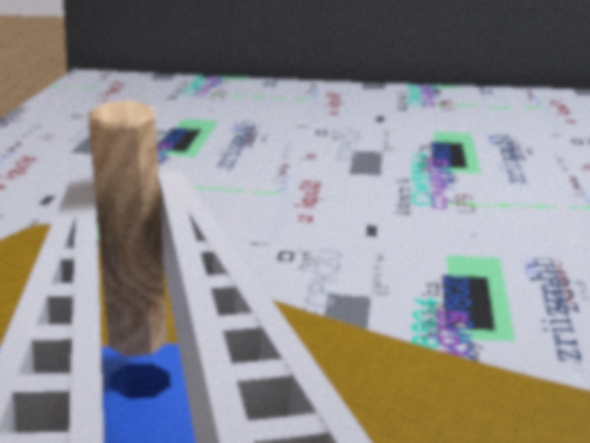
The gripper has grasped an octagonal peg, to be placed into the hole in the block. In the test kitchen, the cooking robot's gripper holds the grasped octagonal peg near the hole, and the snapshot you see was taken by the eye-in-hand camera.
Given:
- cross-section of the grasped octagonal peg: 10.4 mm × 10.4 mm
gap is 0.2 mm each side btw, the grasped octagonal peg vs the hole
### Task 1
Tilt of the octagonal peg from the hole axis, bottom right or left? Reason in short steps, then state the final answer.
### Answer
Bottom at [137, 341]
30 mm back along its center line: [127, 195]
If it were straight, that would be at [134, 190]
The difference has a component of 7.2 px left
At about 6.12 px/mm, that's 7.2 / 6.12 = 1.2 mm
Its tail end leans asin(1.2 / 30) = 2° that way, so its bottom points right
Final answer: Right
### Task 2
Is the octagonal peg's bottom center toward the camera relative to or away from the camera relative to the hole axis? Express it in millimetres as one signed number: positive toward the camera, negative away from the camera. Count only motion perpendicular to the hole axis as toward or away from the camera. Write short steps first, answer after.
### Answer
Bottom at [137, 341], hole at [140, 380]
Gap along the axis ≈ 5.9 mm
Pushed straight in, it lands at [137, 367]
Its miss has a component of 13.4 px away from the camera
Scale that way ≈ 3.22 px/mm
Offset = 13.4 / 3.22 = 4.2 mm
Final answer: -4.2
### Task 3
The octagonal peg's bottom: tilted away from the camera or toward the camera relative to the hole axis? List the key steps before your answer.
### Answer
If it were straight, the octagonal peg would be seen about 56° from end-on
It's seen about 53° from end-on
Its tail end leans 56 - 53 = 3° toward the camera, so its bottom points away from the camera
Final answer: Away
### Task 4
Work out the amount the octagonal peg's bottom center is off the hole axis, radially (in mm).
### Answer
4.2 mm
